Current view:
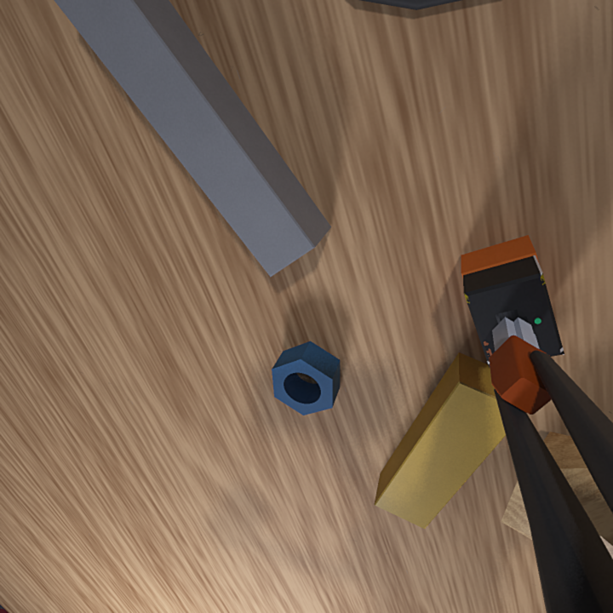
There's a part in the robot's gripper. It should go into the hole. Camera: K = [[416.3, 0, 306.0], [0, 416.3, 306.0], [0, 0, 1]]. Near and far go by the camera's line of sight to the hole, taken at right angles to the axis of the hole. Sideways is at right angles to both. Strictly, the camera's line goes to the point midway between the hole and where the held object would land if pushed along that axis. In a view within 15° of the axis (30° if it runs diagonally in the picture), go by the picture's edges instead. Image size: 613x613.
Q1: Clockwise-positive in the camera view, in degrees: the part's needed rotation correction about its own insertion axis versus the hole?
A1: 39°
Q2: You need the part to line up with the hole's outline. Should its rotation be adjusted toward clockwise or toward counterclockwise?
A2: It should be adjusted toward clockwise.
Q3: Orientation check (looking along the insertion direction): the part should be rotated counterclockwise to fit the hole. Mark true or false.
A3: False
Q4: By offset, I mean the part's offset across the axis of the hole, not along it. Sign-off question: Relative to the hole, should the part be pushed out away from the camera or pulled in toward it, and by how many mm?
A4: In toward the camera, 1.4 mm
